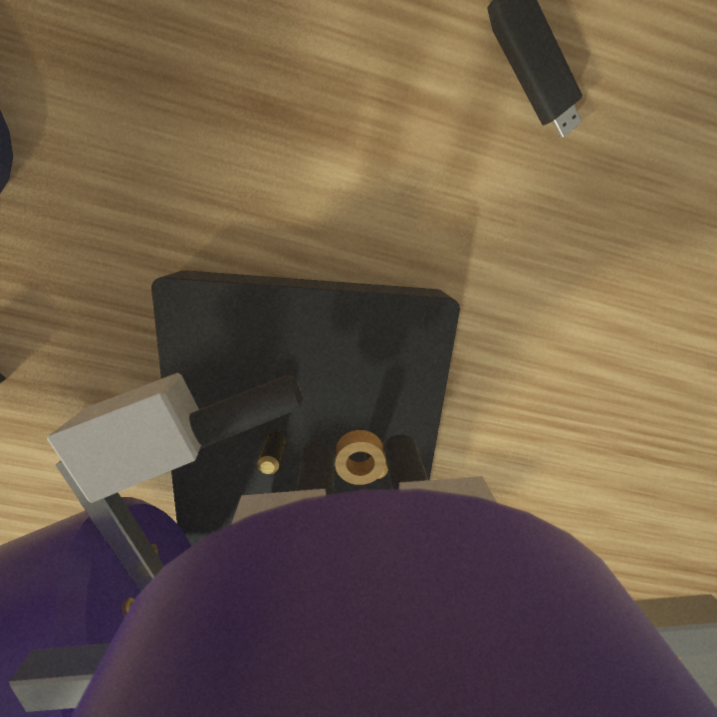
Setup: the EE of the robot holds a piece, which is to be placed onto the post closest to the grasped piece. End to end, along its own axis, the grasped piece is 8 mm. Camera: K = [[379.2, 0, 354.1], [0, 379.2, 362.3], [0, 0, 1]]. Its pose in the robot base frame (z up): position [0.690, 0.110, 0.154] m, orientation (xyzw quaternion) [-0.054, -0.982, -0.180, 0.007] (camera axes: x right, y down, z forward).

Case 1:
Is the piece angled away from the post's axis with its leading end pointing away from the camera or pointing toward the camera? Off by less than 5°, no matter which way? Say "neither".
neither

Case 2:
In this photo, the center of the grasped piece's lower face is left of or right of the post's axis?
Left

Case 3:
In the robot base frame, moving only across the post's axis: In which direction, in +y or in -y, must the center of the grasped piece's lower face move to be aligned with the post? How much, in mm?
10.3 mm +y

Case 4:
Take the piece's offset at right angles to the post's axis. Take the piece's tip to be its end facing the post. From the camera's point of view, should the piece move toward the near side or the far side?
Toward the far side.

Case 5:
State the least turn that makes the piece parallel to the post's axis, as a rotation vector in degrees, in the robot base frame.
[0, 0, 0]

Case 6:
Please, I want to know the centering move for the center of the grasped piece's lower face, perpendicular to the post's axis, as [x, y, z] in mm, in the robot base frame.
[-5.6, 10.3, 0.0]

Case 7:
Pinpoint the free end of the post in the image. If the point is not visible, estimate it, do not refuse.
(377, 472)

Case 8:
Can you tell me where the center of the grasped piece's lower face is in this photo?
(359, 450)

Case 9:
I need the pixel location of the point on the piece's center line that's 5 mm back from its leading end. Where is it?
(360, 458)

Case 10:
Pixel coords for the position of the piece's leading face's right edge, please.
(383, 447)

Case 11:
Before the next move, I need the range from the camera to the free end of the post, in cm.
14.4 cm

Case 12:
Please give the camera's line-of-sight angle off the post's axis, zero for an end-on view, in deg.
37

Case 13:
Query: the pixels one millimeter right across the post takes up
2.8

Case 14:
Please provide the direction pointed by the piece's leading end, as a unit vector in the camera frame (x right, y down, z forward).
[-0.03, -0.35, 0.94]

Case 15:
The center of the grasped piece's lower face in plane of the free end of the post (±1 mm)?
Yes

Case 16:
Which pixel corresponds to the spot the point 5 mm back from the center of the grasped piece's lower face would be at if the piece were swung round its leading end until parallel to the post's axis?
(360, 458)

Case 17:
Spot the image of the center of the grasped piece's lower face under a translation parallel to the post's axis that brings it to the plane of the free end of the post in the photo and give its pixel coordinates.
(359, 450)

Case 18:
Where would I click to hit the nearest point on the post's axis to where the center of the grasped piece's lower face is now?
(377, 472)
